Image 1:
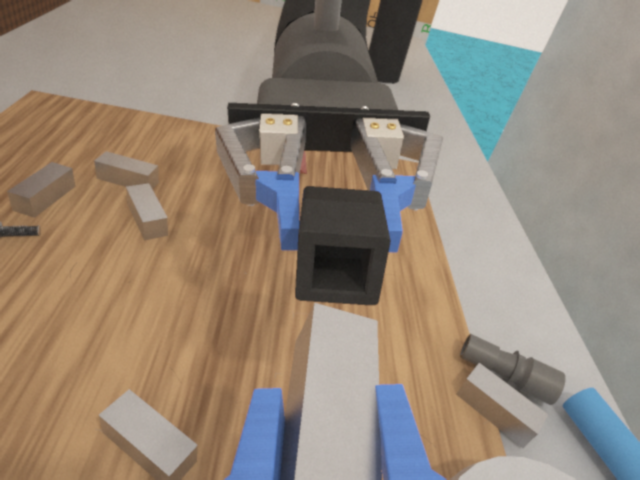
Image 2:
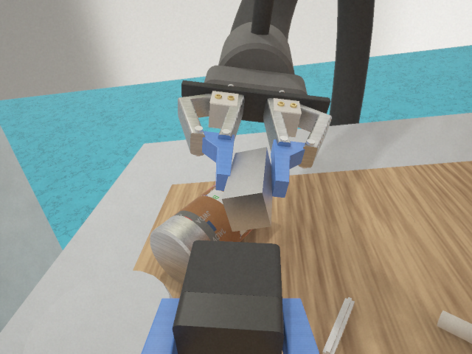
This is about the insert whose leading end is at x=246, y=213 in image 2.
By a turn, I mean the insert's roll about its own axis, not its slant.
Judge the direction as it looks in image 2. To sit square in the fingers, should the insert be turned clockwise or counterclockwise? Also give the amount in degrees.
Clockwise, 21 degrees
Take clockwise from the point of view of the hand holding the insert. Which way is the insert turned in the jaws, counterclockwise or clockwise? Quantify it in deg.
Clockwise, 21 degrees
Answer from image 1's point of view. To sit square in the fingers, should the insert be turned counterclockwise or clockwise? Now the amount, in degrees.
Counterclockwise, 21 degrees
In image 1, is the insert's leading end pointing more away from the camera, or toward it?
Away
